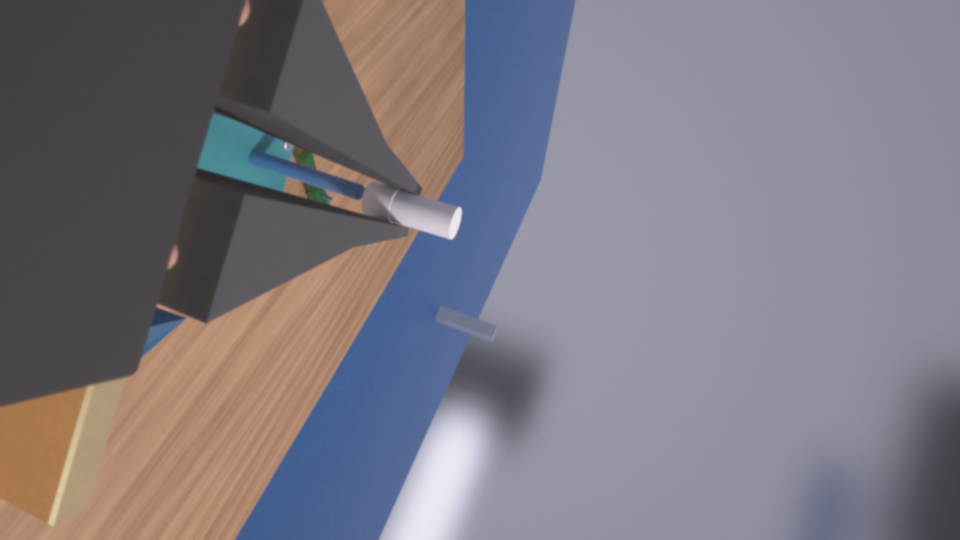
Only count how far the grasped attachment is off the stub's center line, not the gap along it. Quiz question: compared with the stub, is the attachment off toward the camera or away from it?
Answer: Toward it

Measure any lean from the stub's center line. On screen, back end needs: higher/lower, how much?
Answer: Lower, 2°

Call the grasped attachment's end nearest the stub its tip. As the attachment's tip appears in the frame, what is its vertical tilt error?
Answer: Tip tilted down

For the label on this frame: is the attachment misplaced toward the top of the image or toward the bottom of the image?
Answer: Bottom

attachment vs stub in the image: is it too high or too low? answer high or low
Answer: low
